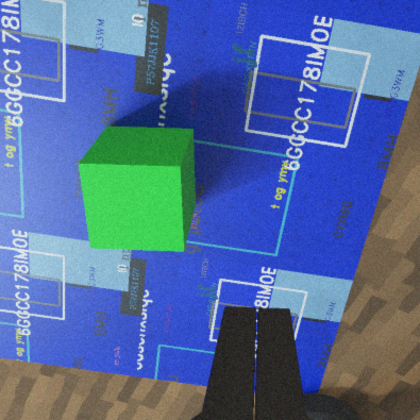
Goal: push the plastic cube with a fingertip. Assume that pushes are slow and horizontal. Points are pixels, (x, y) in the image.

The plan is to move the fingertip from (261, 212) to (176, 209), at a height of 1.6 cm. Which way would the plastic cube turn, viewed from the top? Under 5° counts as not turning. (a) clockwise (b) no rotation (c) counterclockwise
a
